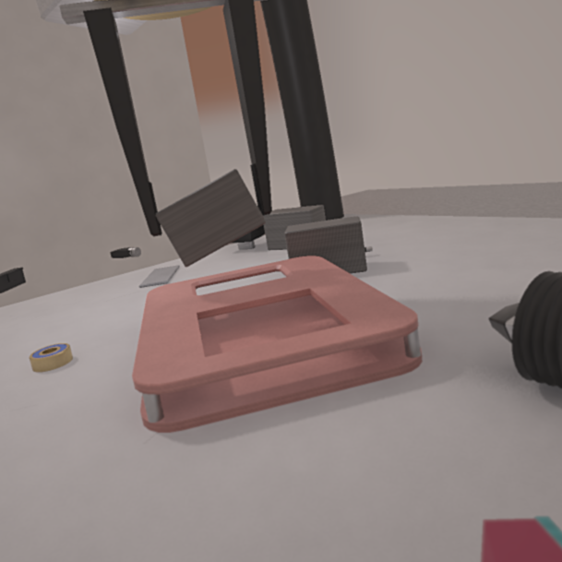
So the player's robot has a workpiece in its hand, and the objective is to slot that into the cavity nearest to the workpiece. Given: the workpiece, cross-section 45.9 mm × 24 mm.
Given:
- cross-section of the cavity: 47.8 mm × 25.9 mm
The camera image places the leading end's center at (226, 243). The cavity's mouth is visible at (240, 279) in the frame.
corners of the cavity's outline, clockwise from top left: (194, 282), (278, 265), (290, 275), (196, 294)
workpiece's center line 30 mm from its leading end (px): (197, 192)
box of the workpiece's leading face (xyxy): [186, 222, 265, 267]
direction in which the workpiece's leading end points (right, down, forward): [0.49, 0.87, 0.09]
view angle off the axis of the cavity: 76.0 degrees
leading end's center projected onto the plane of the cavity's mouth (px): (233, 281)
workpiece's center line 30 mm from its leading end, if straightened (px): (216, 186)

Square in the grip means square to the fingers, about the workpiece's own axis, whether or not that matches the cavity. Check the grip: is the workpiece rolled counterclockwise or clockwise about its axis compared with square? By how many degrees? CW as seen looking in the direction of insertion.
clockwise, 7.7 degrees

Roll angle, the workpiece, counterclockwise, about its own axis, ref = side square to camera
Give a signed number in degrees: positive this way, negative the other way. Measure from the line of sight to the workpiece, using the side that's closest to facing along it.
-3.5

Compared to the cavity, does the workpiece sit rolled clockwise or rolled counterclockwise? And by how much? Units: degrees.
clockwise, 6.3 degrees

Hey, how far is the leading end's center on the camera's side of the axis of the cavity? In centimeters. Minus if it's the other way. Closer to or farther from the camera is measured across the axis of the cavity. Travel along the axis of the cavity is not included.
0.16

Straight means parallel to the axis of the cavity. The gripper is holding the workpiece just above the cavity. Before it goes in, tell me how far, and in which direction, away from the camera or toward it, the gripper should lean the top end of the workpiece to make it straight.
6.8 degrees, toward the camera

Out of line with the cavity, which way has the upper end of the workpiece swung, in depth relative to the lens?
Away from the lens

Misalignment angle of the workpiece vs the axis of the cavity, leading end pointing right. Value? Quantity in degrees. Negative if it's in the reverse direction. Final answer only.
19.2

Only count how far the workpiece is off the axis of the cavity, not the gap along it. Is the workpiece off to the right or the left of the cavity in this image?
The left

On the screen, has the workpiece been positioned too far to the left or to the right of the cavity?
It has been positioned too far to the left.
